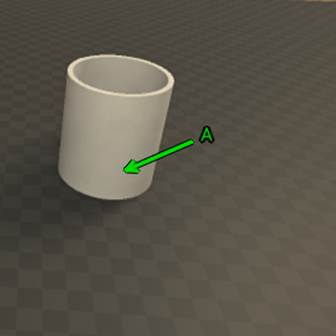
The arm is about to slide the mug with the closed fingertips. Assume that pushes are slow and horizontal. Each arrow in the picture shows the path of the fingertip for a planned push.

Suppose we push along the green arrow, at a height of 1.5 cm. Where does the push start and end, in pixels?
From (191, 141) to (126, 170)

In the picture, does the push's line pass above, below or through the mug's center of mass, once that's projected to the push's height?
Below it

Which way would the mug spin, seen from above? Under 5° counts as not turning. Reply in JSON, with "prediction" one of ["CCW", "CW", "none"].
{"prediction": "CW"}
